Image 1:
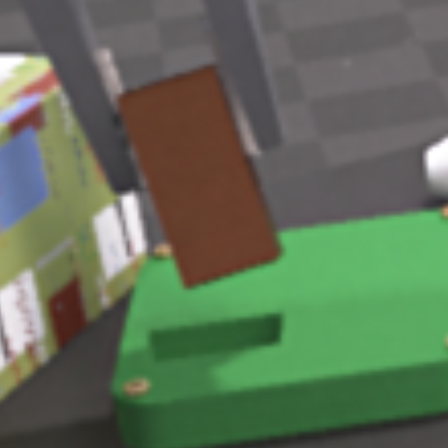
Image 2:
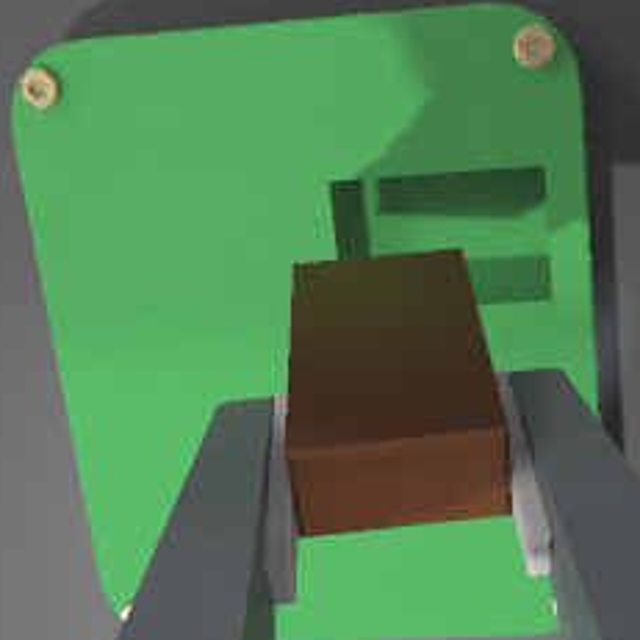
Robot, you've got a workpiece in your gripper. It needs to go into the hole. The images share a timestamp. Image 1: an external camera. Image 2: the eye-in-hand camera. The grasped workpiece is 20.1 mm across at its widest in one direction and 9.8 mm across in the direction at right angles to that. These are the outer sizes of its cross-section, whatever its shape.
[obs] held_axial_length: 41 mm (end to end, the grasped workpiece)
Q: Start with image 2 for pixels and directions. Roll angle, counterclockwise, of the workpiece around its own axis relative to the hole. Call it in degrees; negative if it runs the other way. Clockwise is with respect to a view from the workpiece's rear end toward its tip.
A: -1
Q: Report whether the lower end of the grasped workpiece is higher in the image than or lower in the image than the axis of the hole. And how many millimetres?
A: Lower, 3.9 mm
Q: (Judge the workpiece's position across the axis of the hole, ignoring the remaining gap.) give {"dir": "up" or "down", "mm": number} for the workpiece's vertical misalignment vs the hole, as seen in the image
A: {"dir": "down", "mm": 3.9}
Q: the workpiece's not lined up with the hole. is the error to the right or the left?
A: to the left
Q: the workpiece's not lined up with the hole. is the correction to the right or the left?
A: to the right
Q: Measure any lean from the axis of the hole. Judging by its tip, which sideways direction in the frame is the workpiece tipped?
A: Left
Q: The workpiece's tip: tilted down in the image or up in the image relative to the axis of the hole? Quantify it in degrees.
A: Up, 13 degrees
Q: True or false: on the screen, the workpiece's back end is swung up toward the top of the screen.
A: False
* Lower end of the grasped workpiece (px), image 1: (235, 272)
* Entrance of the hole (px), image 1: (214, 337)
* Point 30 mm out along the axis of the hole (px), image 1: (187, 199)
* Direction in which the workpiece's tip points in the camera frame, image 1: [0.30, 0.94, 0.15]
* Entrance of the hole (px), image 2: (441, 241)
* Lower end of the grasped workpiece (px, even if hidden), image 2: (381, 290)
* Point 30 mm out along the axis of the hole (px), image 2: (408, 291)
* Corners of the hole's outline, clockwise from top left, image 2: (328, 181), (544, 165), (552, 300), (343, 313)
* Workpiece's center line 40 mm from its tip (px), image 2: (401, 478)
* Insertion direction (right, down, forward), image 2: [0.09, -0.31, 0.95]
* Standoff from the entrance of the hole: 11.9 mm
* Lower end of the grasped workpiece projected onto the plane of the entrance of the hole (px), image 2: (396, 270)
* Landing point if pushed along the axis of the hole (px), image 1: (245, 326)
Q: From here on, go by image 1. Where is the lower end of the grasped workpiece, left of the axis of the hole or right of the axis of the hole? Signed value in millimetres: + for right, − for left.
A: 6.6
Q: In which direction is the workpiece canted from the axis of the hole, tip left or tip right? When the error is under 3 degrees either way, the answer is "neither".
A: Right
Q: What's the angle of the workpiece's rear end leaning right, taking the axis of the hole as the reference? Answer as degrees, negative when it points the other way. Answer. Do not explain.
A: -8
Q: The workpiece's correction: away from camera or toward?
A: Toward the camera.
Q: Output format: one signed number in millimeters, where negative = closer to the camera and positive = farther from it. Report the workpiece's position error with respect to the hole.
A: 2.7
